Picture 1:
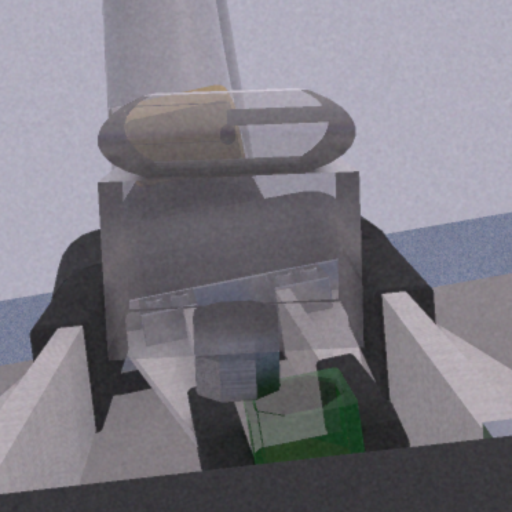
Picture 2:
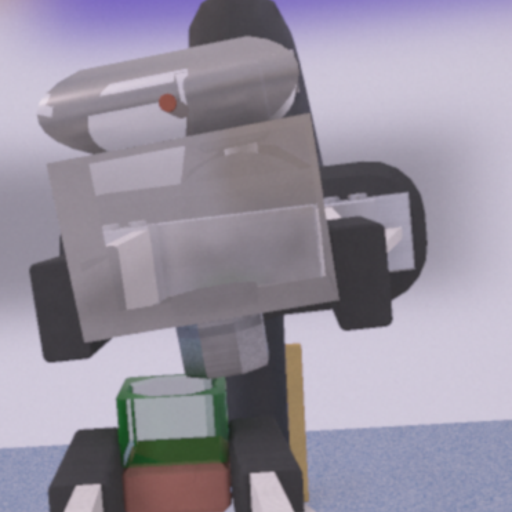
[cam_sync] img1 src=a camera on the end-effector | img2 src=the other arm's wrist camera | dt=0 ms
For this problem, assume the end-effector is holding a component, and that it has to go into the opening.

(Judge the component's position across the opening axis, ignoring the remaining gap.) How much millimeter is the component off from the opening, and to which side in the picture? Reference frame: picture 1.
11 mm to the left

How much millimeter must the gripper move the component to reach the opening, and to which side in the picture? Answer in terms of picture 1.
11 mm to the right

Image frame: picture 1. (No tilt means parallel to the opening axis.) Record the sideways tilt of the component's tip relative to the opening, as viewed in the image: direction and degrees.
Left, 7°
